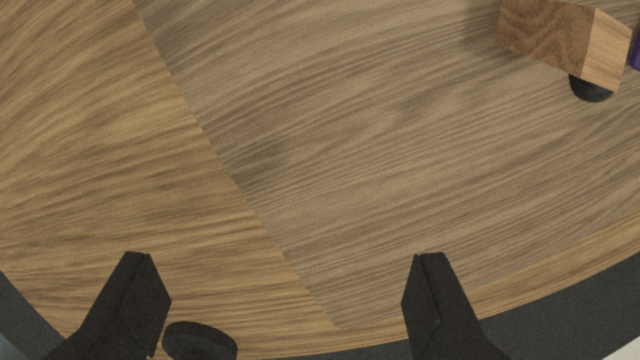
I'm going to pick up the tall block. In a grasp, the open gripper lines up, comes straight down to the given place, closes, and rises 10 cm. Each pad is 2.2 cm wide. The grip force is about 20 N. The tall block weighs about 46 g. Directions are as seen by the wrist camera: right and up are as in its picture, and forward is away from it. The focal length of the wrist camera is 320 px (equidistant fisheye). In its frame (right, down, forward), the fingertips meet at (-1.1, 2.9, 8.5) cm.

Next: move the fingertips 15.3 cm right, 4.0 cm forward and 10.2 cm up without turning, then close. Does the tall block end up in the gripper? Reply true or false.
true

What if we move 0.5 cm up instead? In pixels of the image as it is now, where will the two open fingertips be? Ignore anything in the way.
(160, 263) and (407, 264)

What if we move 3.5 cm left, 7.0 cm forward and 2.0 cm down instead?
(167, 272) and (299, 277)

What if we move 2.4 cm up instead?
(156, 200) and (409, 198)

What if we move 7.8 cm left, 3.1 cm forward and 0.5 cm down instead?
(59, 251) and (185, 264)
